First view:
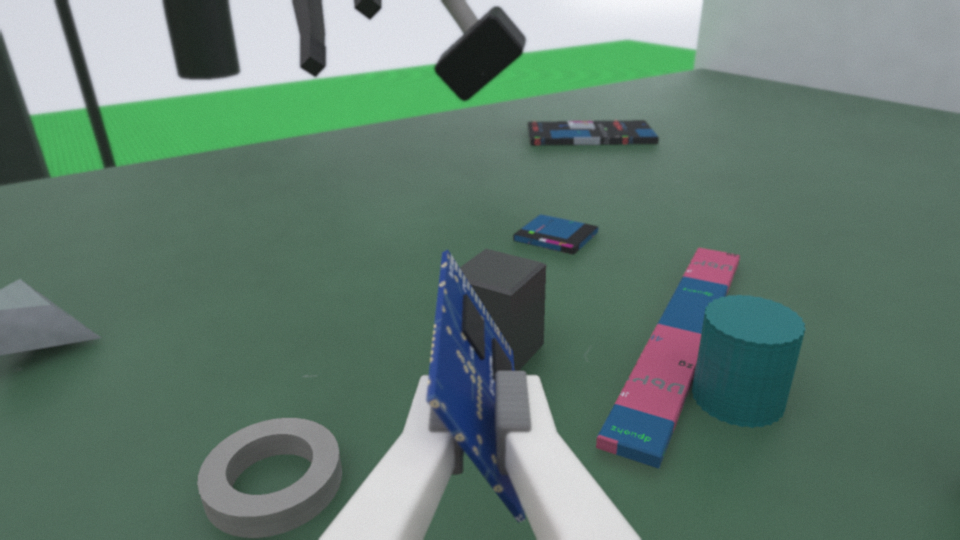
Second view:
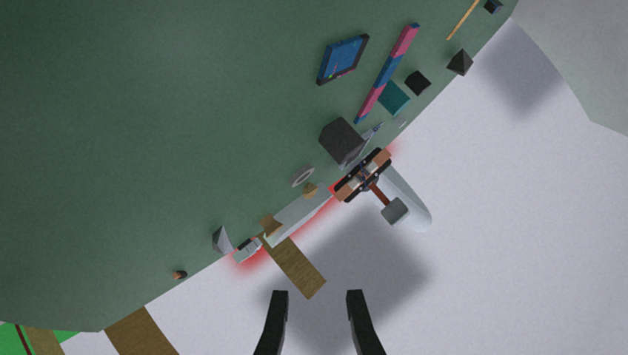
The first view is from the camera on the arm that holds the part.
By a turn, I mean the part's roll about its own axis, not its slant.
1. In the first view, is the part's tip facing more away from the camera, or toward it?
away
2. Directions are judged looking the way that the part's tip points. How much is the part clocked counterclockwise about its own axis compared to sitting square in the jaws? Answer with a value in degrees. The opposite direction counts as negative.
28
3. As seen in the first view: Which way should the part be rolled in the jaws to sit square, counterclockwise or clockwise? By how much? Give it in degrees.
28° clockwise
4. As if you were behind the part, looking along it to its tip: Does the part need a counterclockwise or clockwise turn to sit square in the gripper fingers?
clockwise
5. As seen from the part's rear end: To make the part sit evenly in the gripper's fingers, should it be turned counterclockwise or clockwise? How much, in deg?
28° clockwise
